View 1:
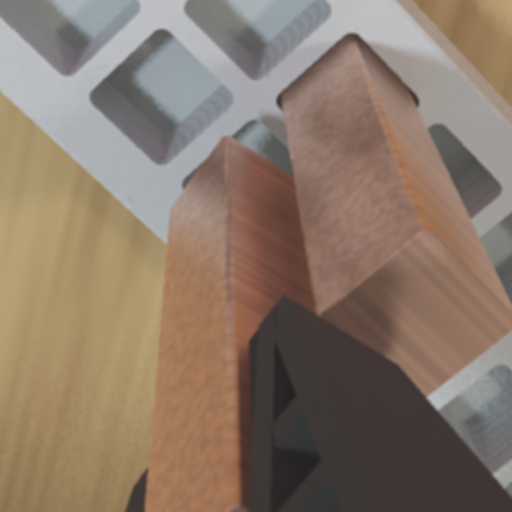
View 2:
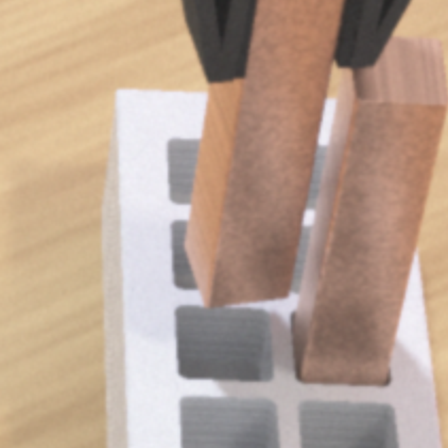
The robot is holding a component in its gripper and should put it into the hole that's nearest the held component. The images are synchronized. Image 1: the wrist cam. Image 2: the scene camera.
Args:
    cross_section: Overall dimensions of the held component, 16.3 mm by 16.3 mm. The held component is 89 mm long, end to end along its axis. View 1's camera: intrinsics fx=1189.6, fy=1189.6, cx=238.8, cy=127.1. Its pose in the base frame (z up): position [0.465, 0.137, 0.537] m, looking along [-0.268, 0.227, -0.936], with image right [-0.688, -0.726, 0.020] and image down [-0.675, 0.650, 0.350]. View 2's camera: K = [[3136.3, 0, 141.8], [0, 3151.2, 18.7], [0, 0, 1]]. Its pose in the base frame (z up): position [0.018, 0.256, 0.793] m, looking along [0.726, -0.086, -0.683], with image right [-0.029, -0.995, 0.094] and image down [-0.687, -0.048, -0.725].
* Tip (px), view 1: [238, 199]
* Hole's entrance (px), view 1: [252, 185]
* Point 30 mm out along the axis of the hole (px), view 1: [258, 266]
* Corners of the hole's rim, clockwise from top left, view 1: [177, 184], [254, 115], [326, 187], [249, 253]
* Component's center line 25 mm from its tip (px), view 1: [242, 272]
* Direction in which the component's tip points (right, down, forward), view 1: [-0.02, -0.35, 0.94]
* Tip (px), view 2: [236, 271]
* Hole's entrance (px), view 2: [224, 343]
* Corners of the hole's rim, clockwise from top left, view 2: [174, 304], [269, 308], [275, 382], [177, 378]
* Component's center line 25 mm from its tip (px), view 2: [252, 177]
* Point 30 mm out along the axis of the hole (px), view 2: [242, 234]
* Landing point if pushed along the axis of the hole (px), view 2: [227, 324]
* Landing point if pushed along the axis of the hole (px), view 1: [236, 164]
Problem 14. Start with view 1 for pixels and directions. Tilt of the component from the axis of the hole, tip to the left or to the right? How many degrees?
0°
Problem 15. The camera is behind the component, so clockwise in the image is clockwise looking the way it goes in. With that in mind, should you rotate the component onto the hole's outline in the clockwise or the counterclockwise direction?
Rotate it in the clockwise direction.
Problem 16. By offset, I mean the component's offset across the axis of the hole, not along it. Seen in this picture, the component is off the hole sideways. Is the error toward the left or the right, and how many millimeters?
Toward the left, 2.4 mm
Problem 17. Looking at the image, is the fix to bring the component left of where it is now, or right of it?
The fix is to bring it right.
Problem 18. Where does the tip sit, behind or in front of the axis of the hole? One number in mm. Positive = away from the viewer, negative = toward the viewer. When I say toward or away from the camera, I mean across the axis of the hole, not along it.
-4.2
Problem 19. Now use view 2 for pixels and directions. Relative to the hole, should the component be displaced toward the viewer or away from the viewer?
Toward the viewer
